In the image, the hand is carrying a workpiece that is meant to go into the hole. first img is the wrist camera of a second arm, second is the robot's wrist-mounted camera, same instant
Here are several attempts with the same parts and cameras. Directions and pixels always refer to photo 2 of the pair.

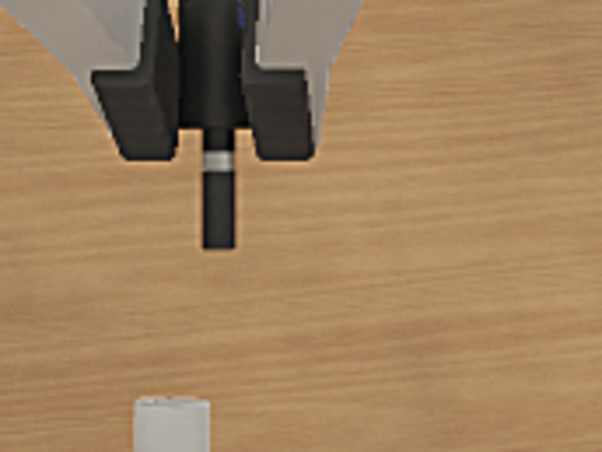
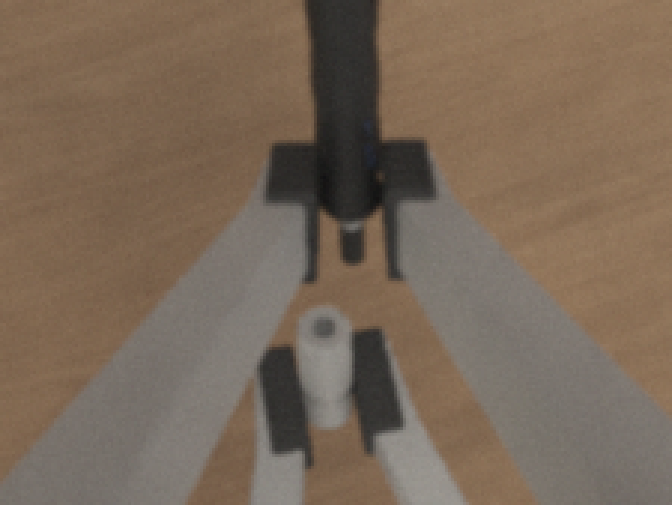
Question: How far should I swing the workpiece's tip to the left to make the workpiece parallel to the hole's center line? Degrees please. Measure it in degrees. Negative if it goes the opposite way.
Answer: 0.8
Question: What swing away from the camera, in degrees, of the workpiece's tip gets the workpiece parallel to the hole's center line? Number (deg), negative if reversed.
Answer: -3.1
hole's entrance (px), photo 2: (323, 327)
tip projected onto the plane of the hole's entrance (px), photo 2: (355, 326)

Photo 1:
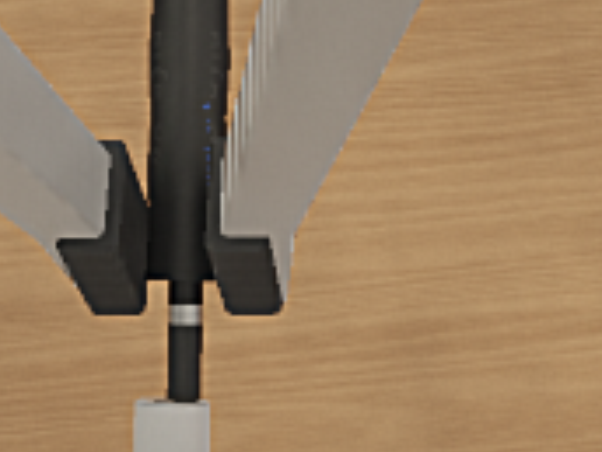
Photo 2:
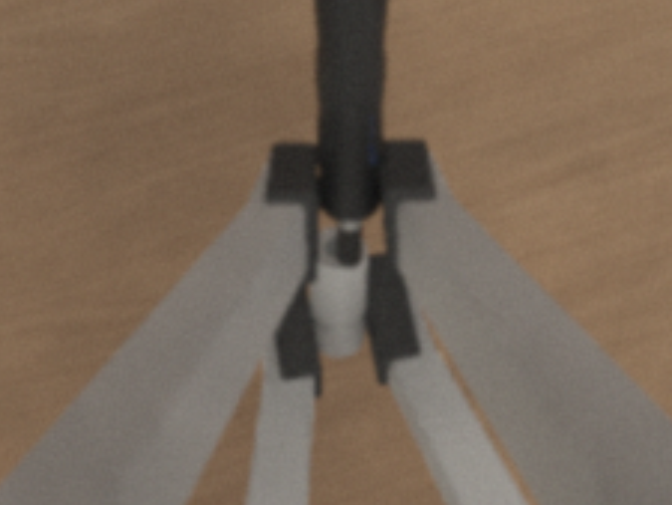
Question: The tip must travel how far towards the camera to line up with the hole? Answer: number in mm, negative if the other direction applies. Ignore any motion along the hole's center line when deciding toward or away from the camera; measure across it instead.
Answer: -2.2
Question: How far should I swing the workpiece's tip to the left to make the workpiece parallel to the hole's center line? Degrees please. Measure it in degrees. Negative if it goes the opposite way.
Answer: 0.0
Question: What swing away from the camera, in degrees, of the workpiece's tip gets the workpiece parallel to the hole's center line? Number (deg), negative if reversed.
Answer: 0.0
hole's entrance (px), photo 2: (337, 247)
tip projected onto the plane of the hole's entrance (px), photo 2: (349, 258)
